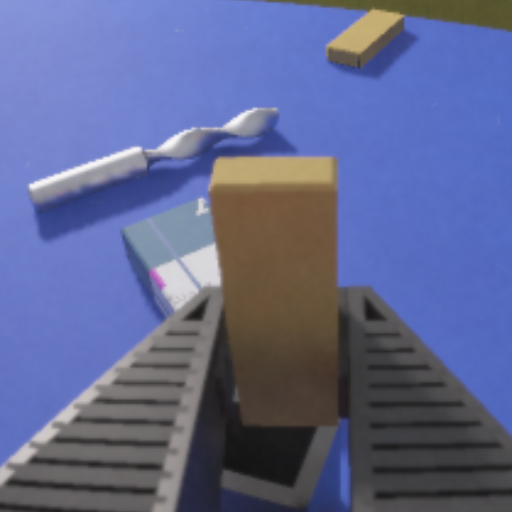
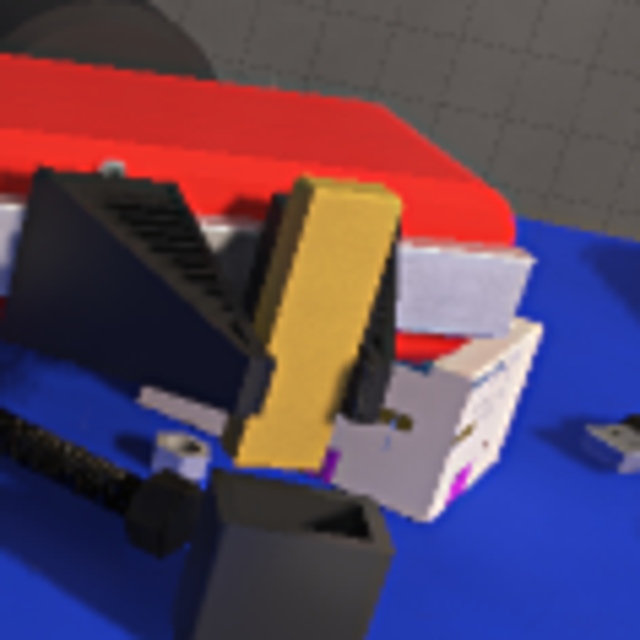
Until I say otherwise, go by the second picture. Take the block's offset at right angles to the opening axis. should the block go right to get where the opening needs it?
yes

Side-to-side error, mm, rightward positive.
-6.8 mm

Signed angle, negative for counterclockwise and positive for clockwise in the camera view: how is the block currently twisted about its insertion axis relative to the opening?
-17°

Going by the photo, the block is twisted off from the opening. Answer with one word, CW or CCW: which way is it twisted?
CCW

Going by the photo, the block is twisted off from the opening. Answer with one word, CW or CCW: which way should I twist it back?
CW

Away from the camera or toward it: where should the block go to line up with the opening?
Away from it

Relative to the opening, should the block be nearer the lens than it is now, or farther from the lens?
Farther
